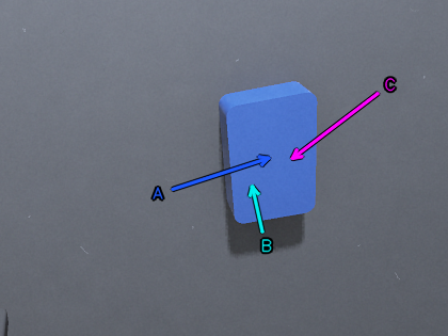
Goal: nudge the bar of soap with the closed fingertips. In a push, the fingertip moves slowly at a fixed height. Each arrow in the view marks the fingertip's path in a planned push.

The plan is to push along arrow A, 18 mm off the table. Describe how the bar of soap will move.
It slides along with almost no turn.
